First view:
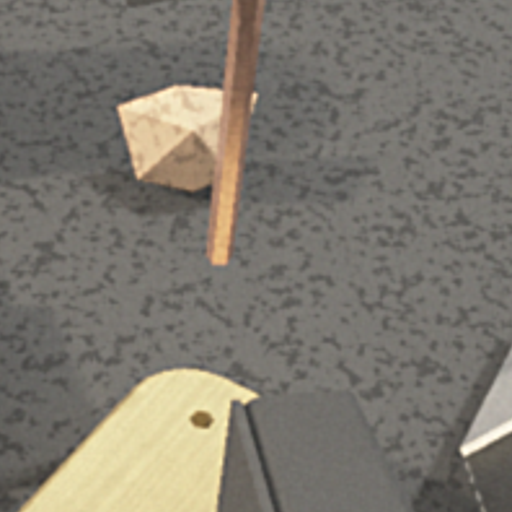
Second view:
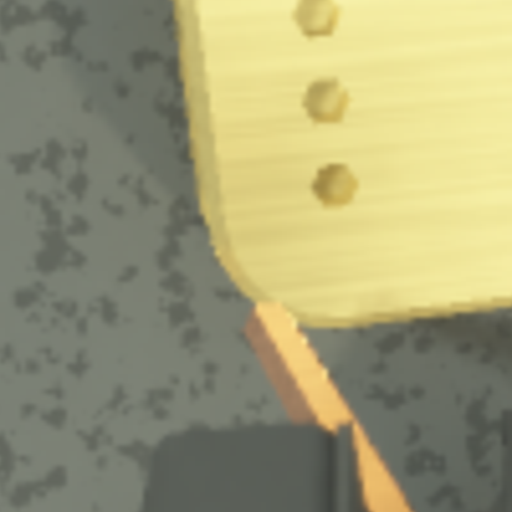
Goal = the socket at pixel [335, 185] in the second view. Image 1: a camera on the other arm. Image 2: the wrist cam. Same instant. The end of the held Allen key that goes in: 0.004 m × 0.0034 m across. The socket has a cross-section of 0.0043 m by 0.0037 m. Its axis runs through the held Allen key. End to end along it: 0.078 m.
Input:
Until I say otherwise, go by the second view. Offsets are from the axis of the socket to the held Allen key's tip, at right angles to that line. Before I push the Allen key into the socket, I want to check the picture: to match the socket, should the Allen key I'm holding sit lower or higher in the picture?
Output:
higher
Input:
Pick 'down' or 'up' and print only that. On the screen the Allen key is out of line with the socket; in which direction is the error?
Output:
down
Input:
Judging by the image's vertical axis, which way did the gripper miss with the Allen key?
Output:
Down
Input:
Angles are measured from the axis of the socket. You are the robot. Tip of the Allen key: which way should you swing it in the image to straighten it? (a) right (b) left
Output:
a
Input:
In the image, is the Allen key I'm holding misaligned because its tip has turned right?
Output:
No
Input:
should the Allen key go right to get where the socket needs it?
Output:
yes
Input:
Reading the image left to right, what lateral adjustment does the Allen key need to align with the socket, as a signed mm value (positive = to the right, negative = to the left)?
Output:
+8.7 mm
